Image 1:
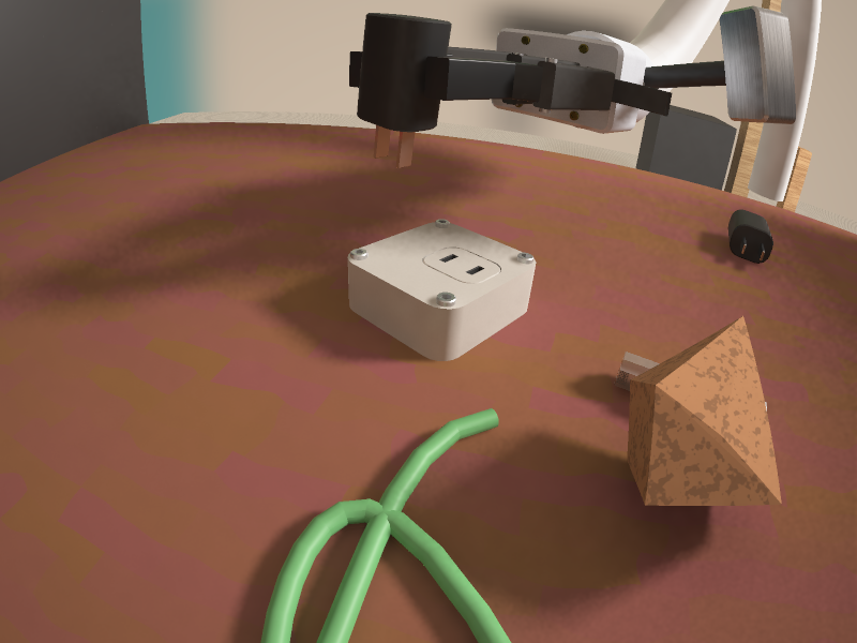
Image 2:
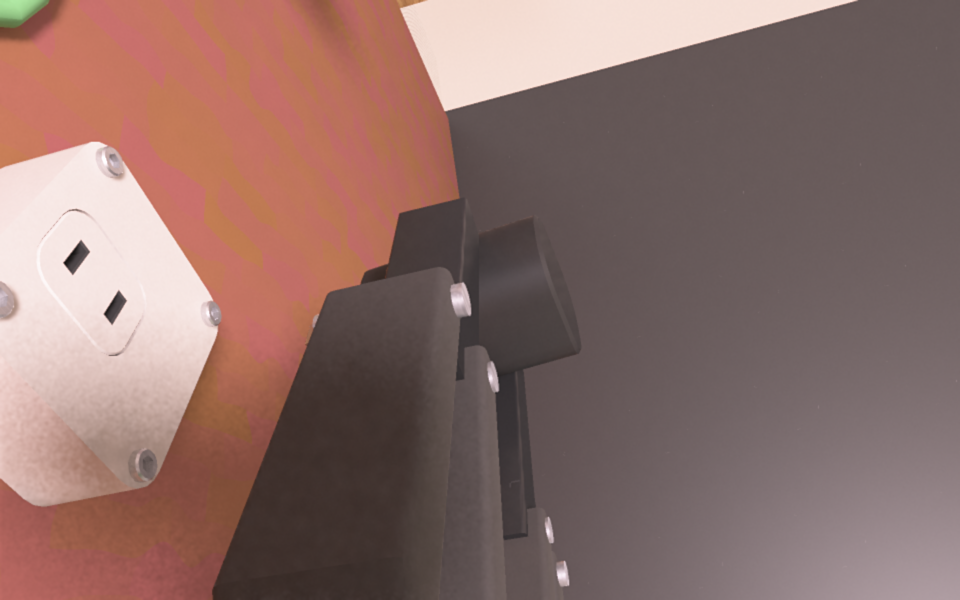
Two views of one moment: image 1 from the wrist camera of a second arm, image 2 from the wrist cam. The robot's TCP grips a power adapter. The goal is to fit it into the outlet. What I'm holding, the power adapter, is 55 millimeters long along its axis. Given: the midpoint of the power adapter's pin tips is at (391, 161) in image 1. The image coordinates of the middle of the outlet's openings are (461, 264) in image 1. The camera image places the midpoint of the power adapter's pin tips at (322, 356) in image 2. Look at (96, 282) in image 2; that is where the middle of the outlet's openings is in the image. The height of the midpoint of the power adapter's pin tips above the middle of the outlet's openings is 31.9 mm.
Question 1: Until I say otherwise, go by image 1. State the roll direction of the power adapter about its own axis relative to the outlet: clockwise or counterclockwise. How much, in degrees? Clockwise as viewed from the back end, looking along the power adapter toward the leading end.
0 degrees
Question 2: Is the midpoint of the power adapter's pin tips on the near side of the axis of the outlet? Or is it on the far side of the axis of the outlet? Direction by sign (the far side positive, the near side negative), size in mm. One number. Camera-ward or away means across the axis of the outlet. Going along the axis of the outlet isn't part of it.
19.5
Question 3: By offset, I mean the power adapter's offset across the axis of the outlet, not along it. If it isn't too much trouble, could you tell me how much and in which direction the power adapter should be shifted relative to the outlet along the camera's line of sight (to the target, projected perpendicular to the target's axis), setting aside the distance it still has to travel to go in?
19.5 mm toward the camera
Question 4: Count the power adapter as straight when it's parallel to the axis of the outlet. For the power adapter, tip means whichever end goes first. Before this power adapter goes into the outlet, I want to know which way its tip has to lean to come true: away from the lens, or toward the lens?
Toward the lens
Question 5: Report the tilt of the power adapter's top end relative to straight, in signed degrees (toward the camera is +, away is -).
+4°
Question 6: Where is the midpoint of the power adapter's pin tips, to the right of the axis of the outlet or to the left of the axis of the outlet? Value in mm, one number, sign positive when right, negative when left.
-28.3
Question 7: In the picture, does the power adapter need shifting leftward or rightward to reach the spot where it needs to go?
It needs shifting rightward.
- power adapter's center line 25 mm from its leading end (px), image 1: (398, 98)
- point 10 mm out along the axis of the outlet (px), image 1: (464, 239)
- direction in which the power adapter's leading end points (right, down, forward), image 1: [-0.13, 0.78, 0.61]
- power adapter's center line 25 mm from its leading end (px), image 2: (425, 325)
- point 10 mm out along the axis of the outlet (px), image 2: (142, 271)
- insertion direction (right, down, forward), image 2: [-0.96, 0.21, 0.16]
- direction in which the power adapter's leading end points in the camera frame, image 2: [-0.93, 0.29, 0.22]
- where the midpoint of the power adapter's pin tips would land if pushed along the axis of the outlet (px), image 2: (192, 385)
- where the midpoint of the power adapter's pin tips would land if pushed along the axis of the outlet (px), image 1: (389, 238)
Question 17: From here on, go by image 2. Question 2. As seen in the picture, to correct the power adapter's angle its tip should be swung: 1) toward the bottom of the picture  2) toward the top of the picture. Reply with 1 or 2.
2
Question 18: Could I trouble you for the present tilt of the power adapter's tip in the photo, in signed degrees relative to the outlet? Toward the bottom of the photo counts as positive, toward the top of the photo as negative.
+5°
